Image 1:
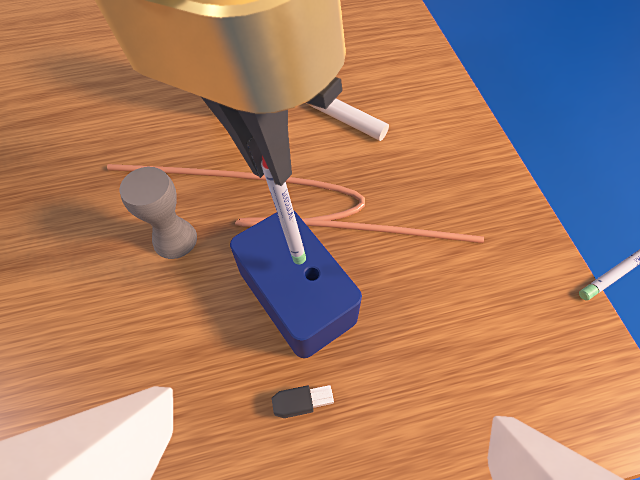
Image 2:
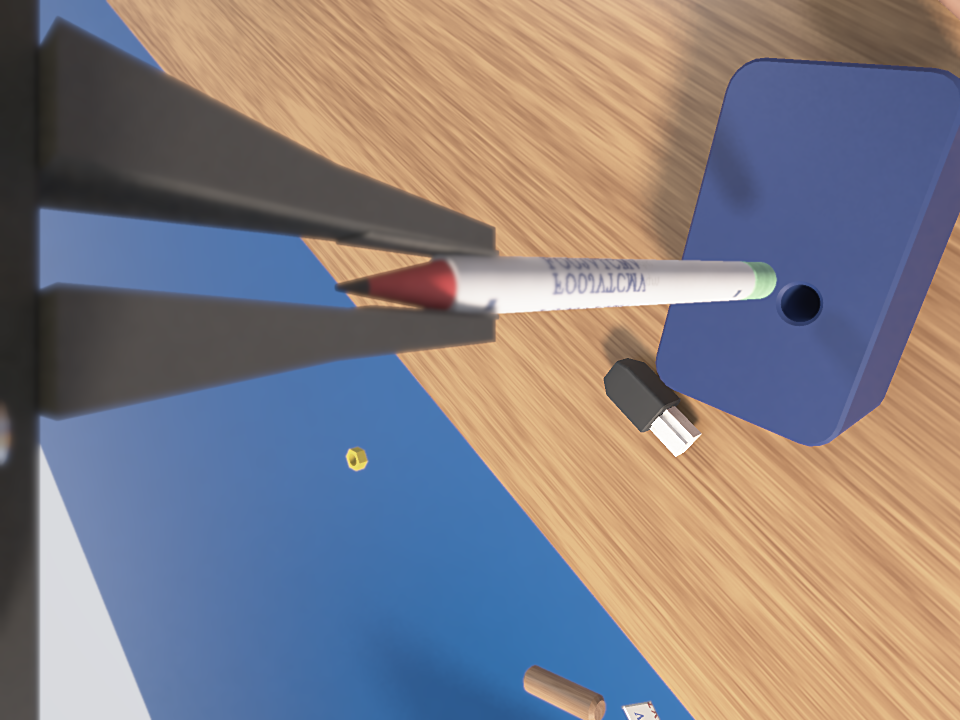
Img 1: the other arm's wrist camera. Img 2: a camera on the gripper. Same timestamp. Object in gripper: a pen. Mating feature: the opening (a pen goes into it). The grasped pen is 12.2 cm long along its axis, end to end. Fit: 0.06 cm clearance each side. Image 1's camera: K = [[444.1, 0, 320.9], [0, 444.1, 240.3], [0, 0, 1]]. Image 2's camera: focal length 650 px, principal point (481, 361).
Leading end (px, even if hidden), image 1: (299, 259)
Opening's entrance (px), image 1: (312, 273)
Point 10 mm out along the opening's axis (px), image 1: (311, 267)
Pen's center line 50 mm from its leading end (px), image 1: (288, 221)
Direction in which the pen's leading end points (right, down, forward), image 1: [0.09, 0.49, 0.87]
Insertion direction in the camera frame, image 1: [0.00, 0.50, 0.86]
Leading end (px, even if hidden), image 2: (760, 280)
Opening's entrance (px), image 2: (798, 303)
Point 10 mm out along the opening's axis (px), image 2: (785, 307)
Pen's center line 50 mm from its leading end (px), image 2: (647, 282)
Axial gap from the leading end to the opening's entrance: 18.4 mm
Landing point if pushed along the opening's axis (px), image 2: (786, 275)
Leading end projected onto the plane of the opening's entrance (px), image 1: (300, 270)

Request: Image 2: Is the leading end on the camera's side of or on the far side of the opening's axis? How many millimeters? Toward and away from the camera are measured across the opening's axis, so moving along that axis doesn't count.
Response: Far side, 1.7 mm

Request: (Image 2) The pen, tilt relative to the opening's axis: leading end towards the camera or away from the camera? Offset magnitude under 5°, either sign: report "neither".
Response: neither

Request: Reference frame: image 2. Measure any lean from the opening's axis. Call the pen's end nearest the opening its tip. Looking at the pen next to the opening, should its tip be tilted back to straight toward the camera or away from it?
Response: Its tip should be tilted back away from the camera.

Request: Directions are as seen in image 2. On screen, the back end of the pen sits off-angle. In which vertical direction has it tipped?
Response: Up

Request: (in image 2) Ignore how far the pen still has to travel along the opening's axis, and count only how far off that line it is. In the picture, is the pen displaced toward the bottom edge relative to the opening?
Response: No

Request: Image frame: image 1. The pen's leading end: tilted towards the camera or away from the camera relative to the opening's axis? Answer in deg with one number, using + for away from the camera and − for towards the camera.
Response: +1
